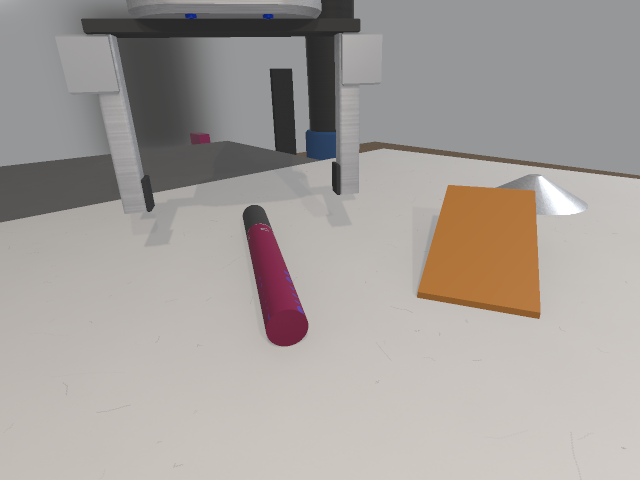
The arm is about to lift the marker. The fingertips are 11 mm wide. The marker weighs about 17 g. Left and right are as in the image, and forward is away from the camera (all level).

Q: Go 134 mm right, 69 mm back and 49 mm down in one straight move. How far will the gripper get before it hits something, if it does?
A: About 51 mm
